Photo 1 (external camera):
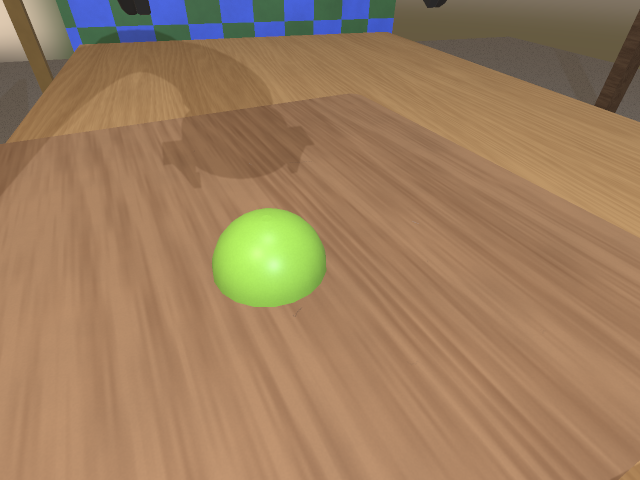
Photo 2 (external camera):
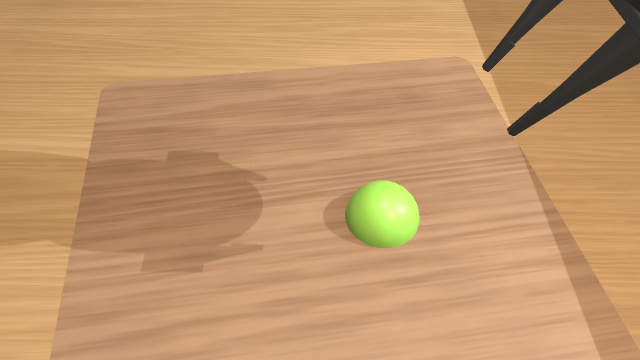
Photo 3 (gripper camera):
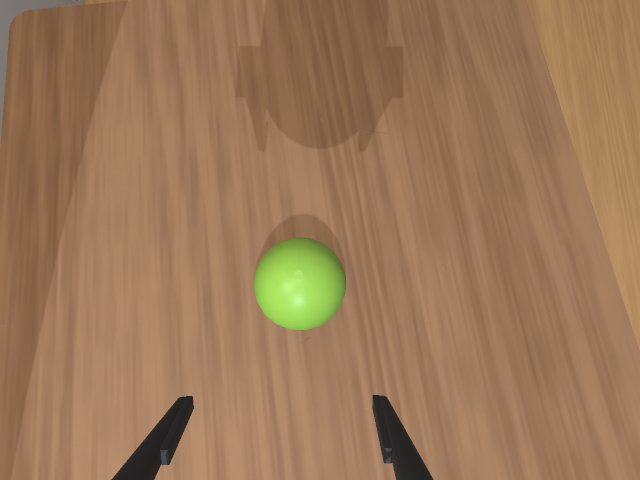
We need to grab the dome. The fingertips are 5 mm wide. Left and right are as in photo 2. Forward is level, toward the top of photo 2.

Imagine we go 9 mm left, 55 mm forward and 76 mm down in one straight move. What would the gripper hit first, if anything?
Nothing
